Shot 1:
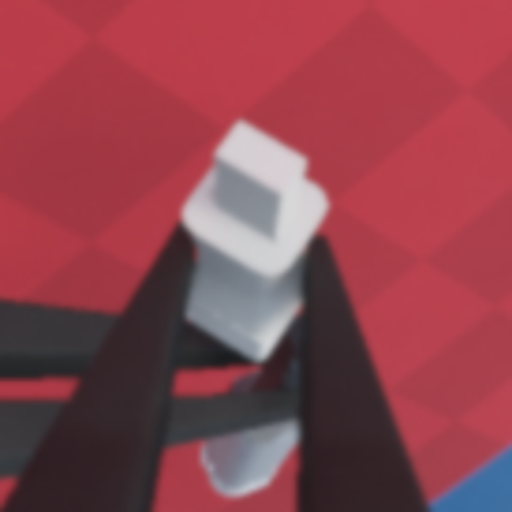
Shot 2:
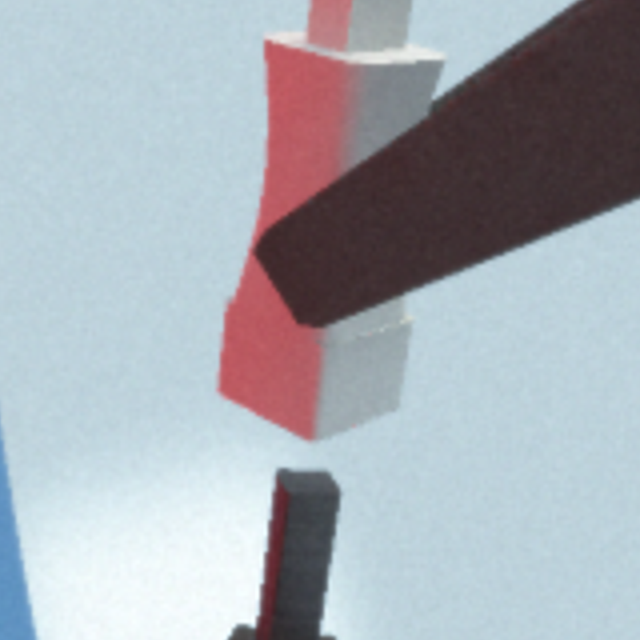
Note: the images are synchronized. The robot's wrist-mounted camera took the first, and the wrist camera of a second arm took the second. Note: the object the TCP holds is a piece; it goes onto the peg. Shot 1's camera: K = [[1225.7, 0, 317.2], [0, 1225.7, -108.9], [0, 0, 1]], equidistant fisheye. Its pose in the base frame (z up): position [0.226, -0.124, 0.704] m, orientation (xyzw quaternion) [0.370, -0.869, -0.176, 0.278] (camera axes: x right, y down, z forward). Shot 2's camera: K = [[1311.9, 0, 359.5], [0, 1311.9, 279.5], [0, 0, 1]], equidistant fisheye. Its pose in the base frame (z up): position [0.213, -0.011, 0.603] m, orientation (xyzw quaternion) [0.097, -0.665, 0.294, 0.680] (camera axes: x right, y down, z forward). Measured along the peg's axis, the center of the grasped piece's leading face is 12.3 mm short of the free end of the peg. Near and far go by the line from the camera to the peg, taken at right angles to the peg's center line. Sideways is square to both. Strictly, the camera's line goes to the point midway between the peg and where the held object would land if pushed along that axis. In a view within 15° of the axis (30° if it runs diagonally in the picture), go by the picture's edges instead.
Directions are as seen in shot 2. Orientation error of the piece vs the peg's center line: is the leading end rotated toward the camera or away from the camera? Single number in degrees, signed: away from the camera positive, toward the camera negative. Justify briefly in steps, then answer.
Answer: If it were straight, the piece would be seen about 69° from end-on
It's seen about 65° from end-on
Its rear end leans 69 - 65 = 4° toward the camera, so its leading end points away from the camera
Answer: +4
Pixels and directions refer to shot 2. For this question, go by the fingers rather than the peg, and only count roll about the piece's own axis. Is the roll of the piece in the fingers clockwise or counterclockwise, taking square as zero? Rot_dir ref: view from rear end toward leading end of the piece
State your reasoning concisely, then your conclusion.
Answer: Across its leading end, its midline runs from x=259, y=377 to x=359, y=427
Square in the fingers, that would run from x=243, y=387 to x=374, y=416
So it's rolled about 27° clockwise
Answer: Clockwise
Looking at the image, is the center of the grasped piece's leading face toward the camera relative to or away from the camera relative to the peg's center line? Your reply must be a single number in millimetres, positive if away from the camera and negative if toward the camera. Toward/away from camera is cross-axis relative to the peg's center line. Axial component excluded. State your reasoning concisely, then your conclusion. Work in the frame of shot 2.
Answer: Shot 2: leading end at x=308, y=402, peg at x=308, y=481
Shot 1: leading end at x=245, y=302, peg at x=307, y=330
Let g be the gap along the axis, d the offset away from shot 2's camera, and s the offset to the right in shot 2
s ≈ -1.0 mm
In shot 2 it looks 7.1 mm out along the axis: 0.91 g + 0.41 d = 7.1
In shot 1 it looks -9.0 mm across the axis (right is positive): 0.83 d + 0.55 s = -9.0
Solving: g = 12.4 mm, d = -10.2 mm
Answer: -10.2
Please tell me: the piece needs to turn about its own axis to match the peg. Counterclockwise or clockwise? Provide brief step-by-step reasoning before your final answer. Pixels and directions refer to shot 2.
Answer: Across its leading end, its midline runs from x=259, y=377 to x=359, y=427
Matched to the peg, that would run from x=293, y=373 to x=325, y=433
So it's rolled about 34° counterclockwise
Answer: Clockwise
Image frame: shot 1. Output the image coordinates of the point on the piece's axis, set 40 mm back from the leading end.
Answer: x=258, y=182
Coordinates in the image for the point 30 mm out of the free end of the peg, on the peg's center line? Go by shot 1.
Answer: x=345, y=258
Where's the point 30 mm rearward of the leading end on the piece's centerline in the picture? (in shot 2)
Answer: x=351, y=78
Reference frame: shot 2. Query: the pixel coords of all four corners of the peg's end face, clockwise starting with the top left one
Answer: x=274, y=468, x=328, y=469, x=343, y=493, x=287, y=493
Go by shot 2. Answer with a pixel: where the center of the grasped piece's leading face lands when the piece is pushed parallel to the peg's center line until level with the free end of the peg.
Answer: x=292, y=522
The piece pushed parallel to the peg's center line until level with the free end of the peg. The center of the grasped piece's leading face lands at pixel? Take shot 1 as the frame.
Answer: x=236, y=329
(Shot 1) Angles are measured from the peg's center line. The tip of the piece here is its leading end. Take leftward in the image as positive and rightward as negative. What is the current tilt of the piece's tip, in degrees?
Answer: -4°
